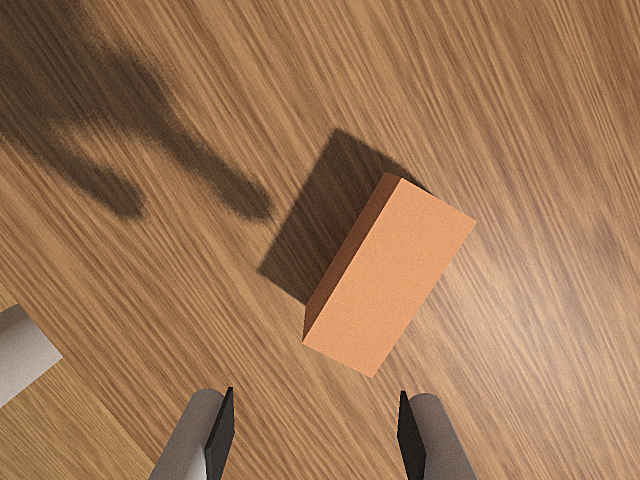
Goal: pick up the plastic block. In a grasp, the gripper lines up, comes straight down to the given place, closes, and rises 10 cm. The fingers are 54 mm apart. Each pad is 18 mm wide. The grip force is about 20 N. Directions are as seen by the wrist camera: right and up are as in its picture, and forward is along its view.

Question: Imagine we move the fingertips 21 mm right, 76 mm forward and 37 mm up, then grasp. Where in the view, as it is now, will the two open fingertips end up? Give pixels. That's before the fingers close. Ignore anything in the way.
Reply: [307, 275] and [408, 277]

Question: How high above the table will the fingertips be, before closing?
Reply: 16 mm

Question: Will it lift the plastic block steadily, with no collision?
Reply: No.

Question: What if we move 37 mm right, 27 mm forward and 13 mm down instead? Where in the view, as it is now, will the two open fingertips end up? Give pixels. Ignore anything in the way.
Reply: [342, 412] and [476, 414]

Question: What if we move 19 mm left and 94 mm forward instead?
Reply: [239, 336] and [332, 337]

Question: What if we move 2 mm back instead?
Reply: [232, 412] and [399, 416]
